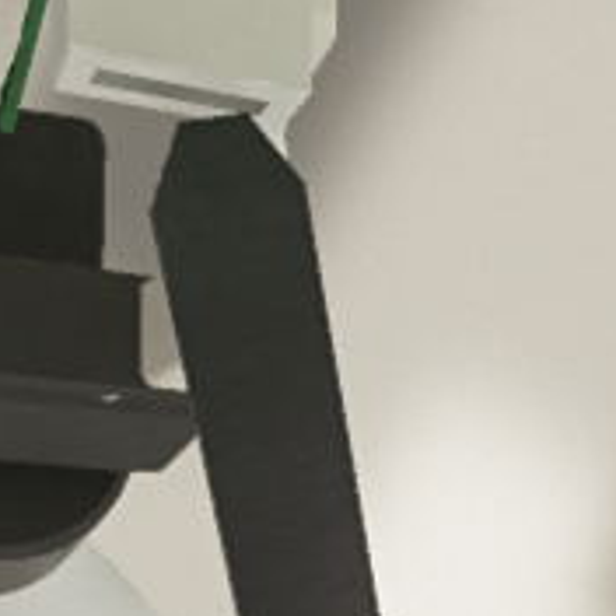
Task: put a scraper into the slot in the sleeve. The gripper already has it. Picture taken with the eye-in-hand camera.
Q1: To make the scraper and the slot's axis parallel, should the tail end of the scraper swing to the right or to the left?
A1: Left
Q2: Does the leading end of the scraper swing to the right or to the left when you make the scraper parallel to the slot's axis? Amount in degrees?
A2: Right, 13.4°
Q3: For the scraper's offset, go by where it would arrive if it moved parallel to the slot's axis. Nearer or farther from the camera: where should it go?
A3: farther
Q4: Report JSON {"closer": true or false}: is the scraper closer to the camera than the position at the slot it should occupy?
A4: {"closer": true}
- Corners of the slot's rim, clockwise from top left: (95, 67), (270, 102), (259, 116), (89, 83)
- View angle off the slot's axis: 67.5°
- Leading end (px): (212, 117)
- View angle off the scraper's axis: 81.0°
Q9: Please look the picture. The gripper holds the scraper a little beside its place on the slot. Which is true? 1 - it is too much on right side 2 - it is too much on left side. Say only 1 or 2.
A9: 1
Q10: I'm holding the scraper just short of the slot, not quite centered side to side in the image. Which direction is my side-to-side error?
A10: Rightward.
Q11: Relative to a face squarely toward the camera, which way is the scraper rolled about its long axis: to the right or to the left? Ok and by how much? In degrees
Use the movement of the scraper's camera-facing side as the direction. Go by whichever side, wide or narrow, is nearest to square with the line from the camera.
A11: Right, 15.2°
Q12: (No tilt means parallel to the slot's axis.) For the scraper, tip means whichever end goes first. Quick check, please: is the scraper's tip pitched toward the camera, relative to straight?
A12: Yes
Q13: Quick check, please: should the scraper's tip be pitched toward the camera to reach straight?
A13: No
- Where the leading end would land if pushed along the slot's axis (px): (212, 84)
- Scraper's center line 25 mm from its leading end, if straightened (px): (209, 352)
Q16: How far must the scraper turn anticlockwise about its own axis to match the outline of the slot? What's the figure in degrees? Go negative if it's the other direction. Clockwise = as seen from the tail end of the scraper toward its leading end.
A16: -3.7
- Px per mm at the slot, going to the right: 9.0
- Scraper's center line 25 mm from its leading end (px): (258, 355)
